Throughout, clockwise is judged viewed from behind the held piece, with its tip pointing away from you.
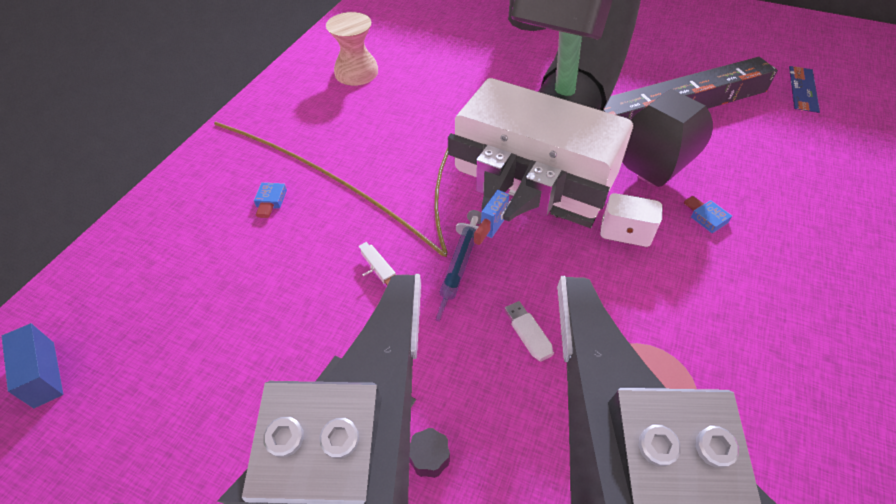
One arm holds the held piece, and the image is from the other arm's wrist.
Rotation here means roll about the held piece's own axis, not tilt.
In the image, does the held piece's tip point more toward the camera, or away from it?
toward
